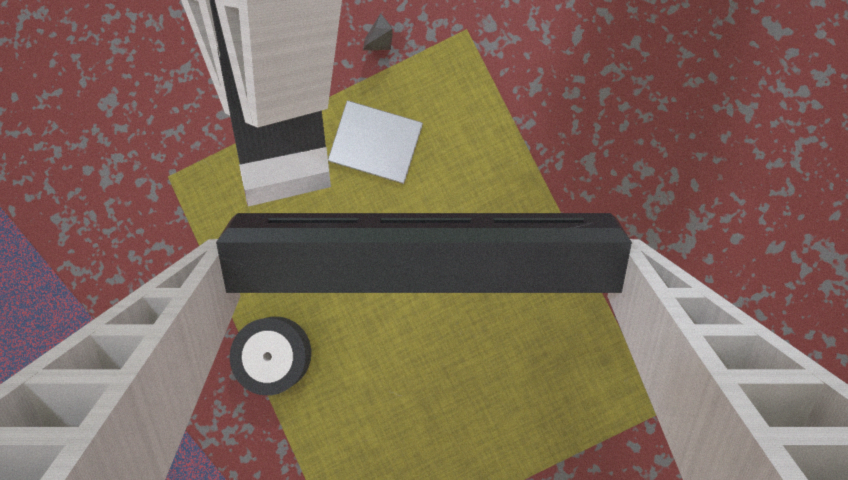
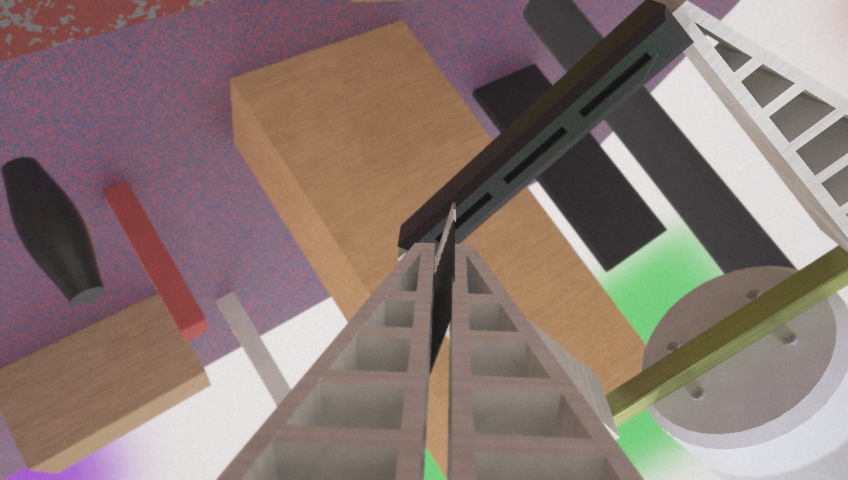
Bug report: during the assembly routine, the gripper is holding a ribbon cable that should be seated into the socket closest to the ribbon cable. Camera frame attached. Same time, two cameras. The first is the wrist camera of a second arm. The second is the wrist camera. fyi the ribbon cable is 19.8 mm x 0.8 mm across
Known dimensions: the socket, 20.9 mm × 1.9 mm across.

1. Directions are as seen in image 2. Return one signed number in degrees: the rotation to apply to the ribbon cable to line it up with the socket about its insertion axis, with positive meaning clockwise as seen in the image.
29
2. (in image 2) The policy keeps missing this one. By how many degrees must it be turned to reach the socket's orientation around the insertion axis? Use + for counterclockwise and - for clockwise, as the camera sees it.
-29°
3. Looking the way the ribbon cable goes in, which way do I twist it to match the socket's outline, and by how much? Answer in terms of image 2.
Clockwise, 29°
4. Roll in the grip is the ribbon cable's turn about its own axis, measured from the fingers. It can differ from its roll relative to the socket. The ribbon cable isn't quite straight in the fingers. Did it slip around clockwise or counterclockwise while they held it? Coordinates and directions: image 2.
It slipped around clockwise, 14 degrees.
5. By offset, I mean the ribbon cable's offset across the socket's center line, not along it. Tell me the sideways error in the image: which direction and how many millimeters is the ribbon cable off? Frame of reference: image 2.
Left, 5.3 mm
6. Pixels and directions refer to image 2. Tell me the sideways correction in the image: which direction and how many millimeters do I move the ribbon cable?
Right, 5.3 mm
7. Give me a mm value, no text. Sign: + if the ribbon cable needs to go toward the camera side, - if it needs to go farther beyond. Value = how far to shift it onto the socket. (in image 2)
1.7
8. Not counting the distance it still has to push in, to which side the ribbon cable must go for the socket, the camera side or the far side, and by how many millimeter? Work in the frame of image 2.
To the camera side, 1.7 mm.
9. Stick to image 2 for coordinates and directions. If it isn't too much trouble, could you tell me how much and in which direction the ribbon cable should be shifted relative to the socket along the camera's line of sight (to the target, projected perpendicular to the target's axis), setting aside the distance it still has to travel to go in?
1.7 mm toward the camera
